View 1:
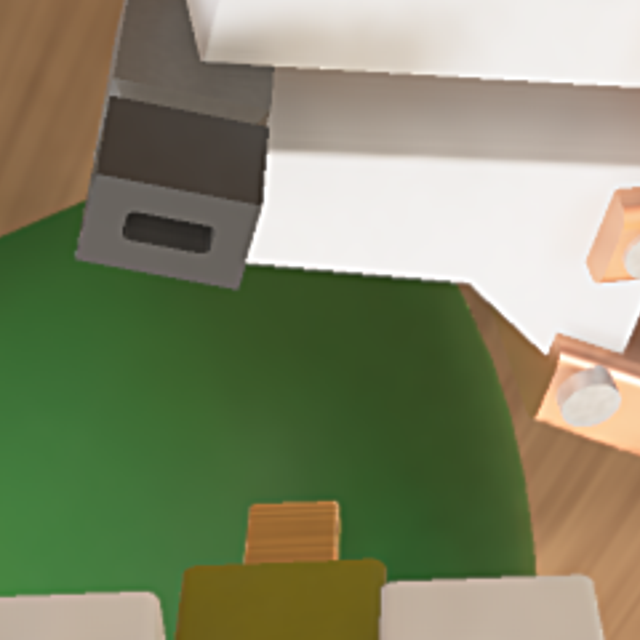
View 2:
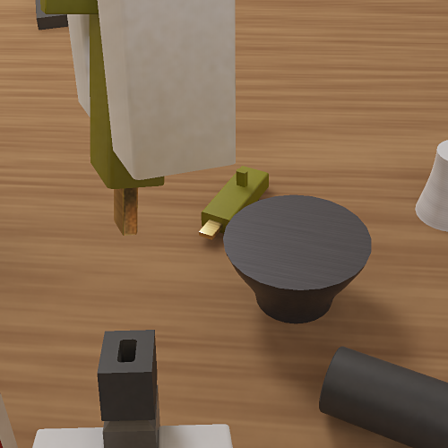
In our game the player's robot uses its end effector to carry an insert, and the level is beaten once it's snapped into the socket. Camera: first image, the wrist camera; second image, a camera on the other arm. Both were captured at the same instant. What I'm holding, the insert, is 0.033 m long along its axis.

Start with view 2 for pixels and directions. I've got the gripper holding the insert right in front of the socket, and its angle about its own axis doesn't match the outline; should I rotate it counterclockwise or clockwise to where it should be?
Rotate it 18° clockwise.
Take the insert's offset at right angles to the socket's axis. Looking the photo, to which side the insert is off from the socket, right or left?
Right
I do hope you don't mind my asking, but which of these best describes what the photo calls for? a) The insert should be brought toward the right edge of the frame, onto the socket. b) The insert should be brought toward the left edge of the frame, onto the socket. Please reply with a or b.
b
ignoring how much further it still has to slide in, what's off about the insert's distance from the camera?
it's too close
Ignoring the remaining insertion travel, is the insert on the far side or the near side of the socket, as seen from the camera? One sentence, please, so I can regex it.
It is on the near side.
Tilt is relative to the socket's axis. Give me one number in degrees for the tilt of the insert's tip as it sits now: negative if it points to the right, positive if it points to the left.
+4°
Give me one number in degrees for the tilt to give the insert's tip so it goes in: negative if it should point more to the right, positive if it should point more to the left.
-4°
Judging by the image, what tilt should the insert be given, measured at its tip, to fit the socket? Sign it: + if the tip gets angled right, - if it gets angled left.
4°
